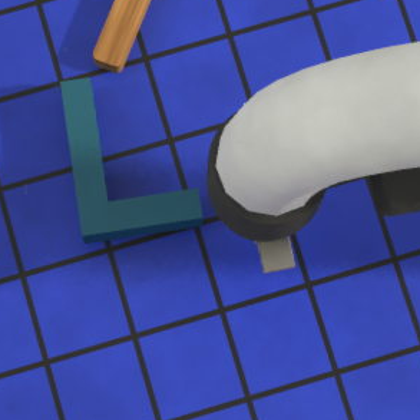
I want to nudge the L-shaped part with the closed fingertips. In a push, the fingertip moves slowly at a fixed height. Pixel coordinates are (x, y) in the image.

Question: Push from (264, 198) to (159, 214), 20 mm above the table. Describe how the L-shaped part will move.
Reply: It slides, and turns clockwise by about 10° (seen from above).
